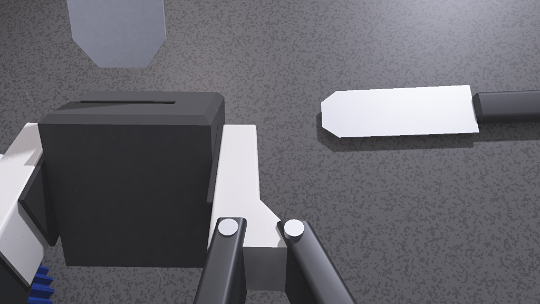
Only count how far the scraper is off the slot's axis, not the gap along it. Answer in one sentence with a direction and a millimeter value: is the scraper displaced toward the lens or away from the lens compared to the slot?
It is displaced 2.1 mm away from the lens.
